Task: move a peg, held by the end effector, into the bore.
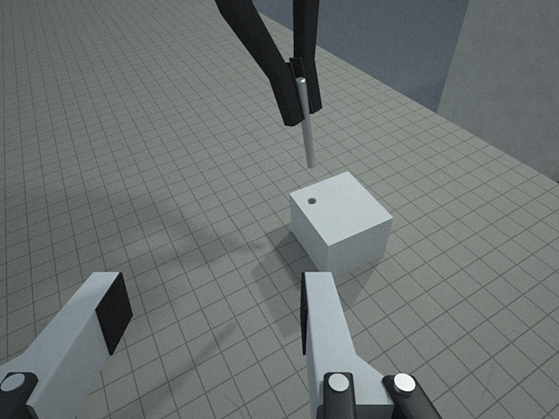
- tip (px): (311, 166)
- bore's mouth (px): (311, 200)
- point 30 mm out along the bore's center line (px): (311, 171)
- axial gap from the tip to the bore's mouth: 34.7 mm
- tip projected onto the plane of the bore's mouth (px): (311, 200)

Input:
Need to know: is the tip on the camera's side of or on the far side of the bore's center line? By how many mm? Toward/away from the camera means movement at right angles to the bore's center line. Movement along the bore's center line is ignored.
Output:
0.1 mm to the camera's side

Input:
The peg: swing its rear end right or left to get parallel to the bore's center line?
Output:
right

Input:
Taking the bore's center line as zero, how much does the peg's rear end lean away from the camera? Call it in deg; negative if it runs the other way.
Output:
1
